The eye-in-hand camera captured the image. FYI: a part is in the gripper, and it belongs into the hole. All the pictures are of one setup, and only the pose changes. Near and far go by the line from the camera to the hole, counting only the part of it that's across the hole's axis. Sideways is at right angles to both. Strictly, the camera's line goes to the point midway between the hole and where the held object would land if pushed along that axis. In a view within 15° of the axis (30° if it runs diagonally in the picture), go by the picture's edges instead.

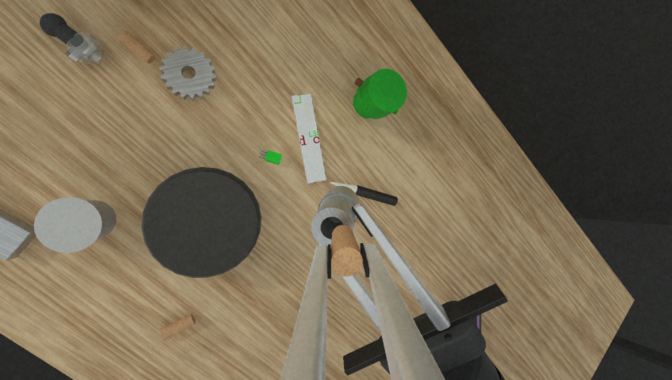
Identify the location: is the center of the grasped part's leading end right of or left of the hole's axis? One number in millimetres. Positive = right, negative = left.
6

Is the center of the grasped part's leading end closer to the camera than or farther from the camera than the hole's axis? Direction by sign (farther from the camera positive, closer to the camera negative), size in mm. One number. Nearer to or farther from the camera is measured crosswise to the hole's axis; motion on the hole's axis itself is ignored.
-2

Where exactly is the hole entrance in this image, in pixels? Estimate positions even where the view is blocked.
(332, 228)

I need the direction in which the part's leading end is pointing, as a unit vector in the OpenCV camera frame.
[-0.04, -0.21, 0.98]

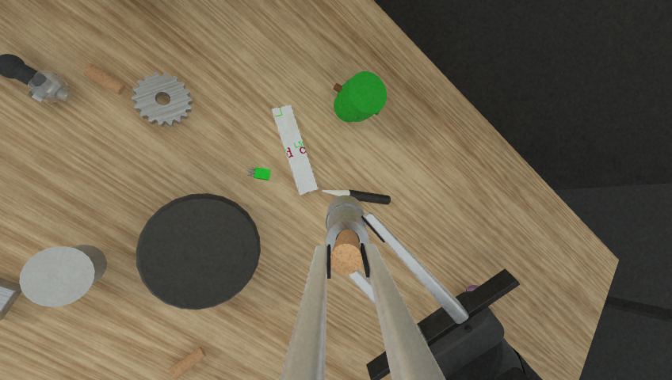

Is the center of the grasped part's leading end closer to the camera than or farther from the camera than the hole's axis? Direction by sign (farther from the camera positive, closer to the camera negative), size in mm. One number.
-4

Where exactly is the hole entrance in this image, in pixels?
(347, 241)

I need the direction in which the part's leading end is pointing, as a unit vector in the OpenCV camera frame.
[0.06, -0.09, 0.99]

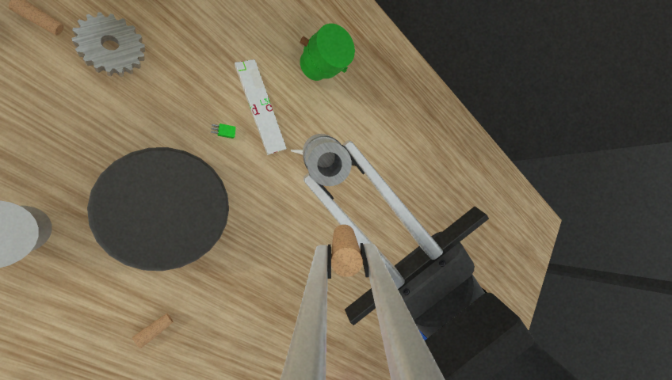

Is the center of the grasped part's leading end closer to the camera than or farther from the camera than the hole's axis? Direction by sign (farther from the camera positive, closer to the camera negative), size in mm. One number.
33

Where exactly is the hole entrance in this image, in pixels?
(329, 164)

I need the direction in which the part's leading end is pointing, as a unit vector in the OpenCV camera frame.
[-0.01, -0.23, 0.97]

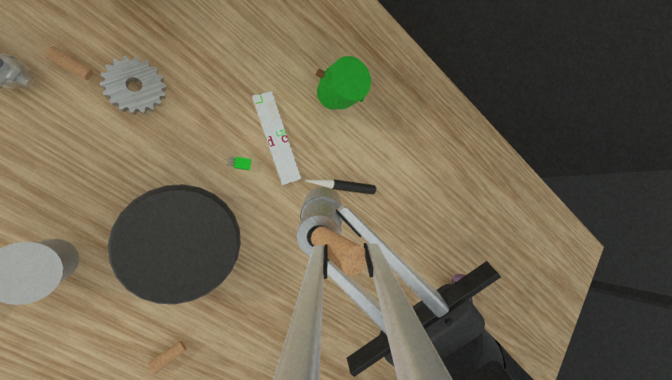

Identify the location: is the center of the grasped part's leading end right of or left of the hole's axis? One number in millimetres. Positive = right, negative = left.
1

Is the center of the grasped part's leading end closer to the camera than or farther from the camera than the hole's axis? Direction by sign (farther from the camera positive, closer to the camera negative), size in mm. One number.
-1

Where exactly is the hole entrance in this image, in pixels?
(319, 237)

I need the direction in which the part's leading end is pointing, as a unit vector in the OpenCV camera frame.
[-0.49, -0.19, 0.85]

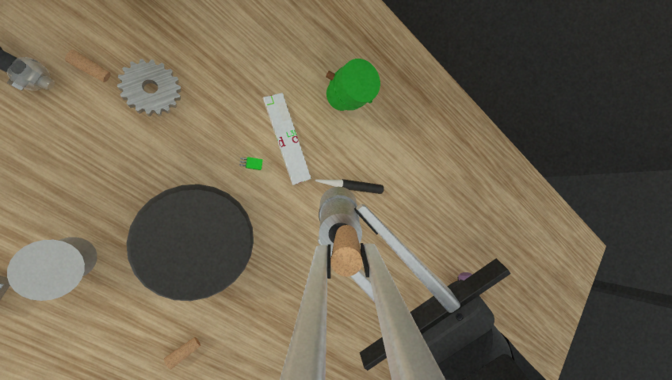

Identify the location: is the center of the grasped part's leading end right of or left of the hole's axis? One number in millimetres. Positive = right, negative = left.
3

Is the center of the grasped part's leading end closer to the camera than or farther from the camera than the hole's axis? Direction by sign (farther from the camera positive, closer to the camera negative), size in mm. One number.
-2

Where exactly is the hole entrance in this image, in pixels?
(340, 234)

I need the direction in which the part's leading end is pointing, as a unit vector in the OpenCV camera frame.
[0.03, -0.21, 0.98]
